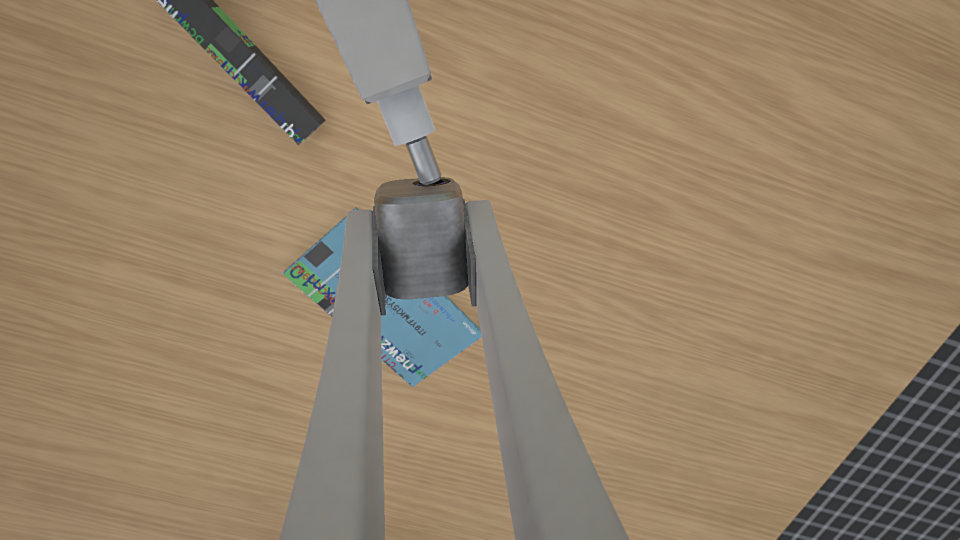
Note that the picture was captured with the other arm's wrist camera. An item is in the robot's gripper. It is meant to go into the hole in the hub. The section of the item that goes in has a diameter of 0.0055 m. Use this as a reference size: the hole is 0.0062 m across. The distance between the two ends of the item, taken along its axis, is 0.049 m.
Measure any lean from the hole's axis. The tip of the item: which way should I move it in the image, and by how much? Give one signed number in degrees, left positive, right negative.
17°
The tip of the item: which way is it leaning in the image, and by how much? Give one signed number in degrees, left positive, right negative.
-17°
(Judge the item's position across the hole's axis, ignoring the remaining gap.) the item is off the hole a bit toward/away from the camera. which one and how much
toward, 4.7 mm
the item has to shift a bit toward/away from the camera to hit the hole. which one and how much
away, 4.7 mm
